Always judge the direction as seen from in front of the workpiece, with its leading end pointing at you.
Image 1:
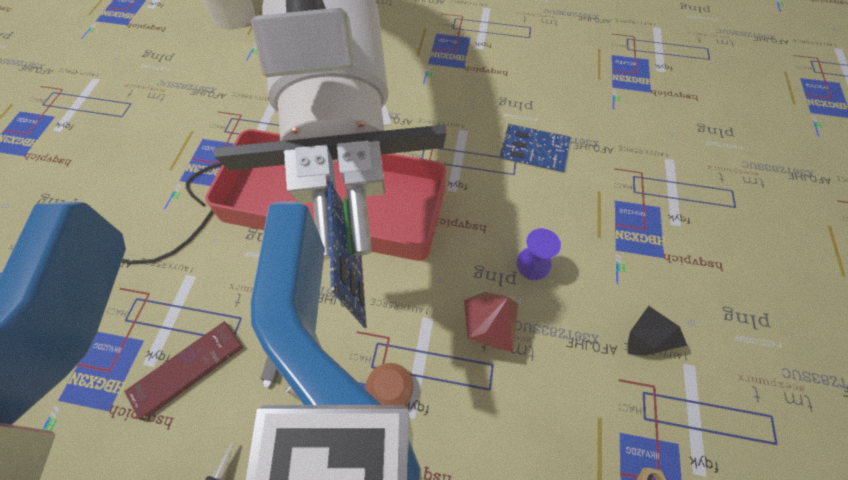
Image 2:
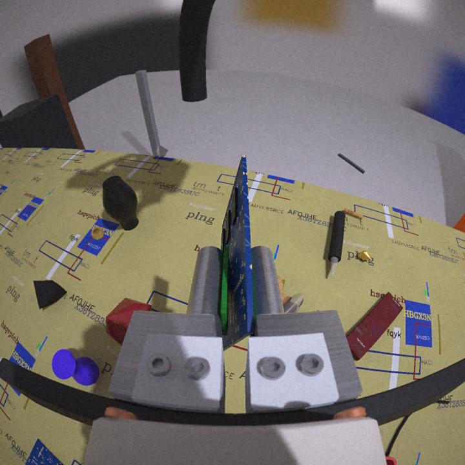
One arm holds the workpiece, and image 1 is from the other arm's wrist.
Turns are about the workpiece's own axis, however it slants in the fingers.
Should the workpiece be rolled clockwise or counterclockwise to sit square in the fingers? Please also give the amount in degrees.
Clockwise, 12°
